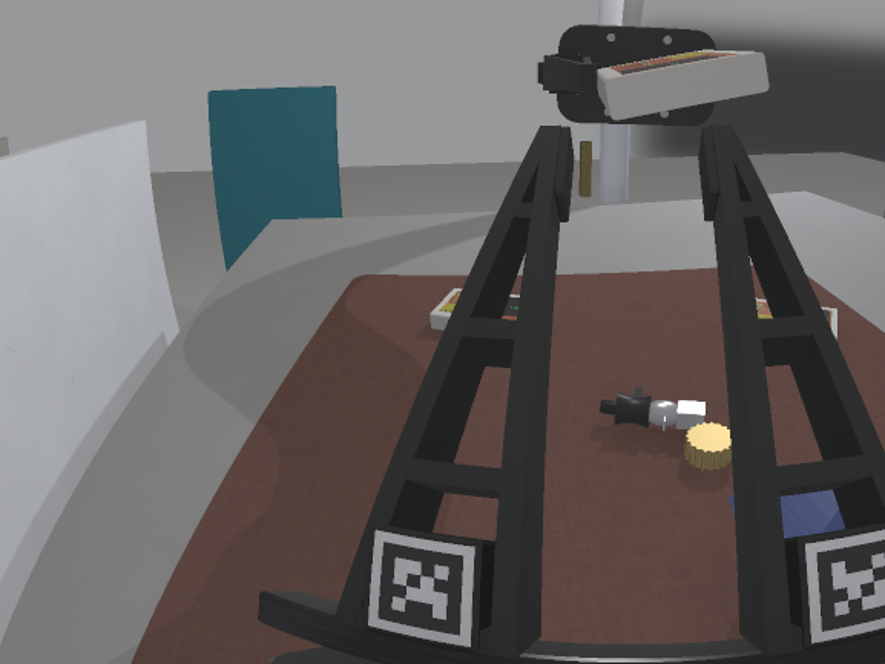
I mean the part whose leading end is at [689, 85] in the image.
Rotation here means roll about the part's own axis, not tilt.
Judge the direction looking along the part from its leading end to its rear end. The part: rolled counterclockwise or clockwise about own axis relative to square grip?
counterclockwise

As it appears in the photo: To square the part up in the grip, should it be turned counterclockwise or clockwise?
clockwise

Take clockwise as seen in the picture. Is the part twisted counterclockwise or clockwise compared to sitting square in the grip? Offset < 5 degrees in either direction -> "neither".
counterclockwise
